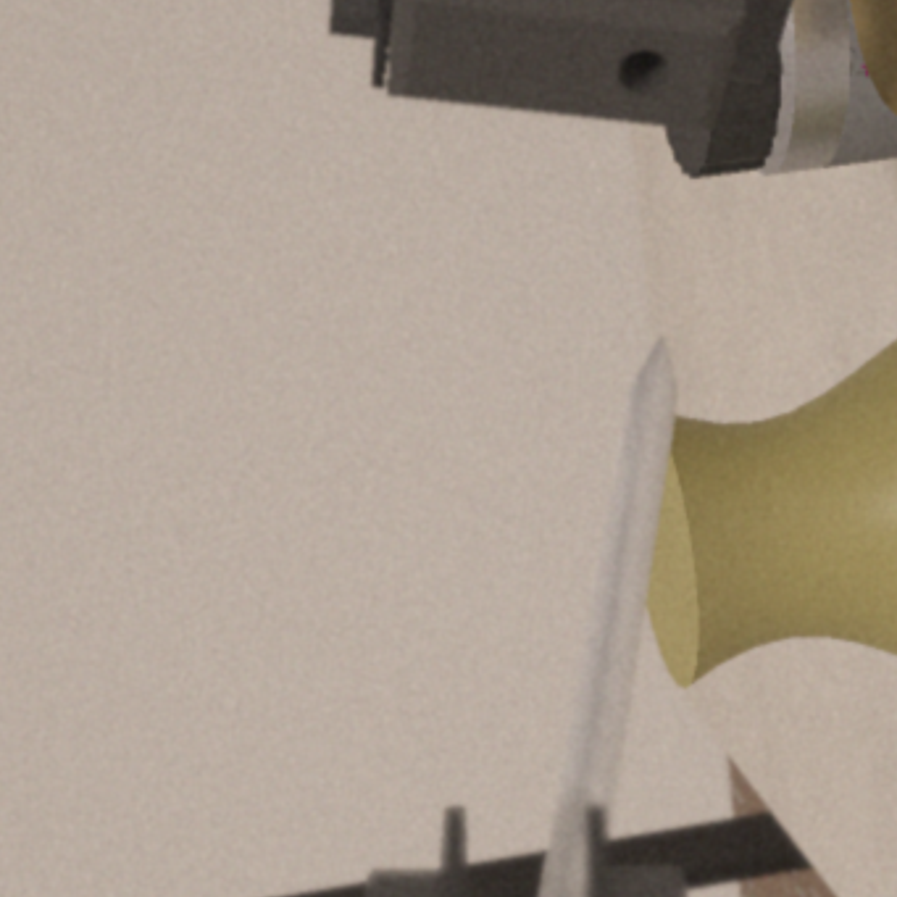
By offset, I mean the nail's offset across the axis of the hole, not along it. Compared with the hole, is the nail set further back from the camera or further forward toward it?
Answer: Further back

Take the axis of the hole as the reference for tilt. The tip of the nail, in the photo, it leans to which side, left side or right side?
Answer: right

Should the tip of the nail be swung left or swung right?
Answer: It should be swung left.
